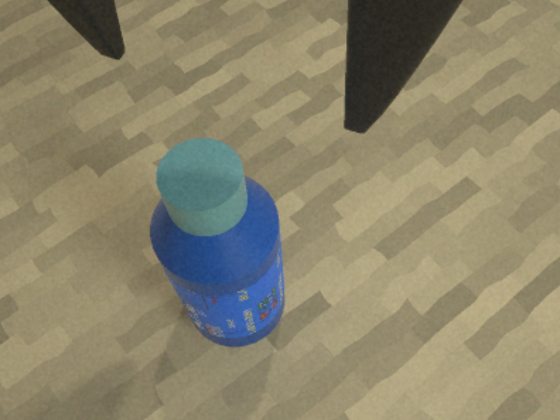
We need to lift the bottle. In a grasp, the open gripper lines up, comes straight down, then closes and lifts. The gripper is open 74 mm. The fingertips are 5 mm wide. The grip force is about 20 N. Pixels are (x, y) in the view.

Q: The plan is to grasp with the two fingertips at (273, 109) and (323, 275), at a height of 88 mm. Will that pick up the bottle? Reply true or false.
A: false
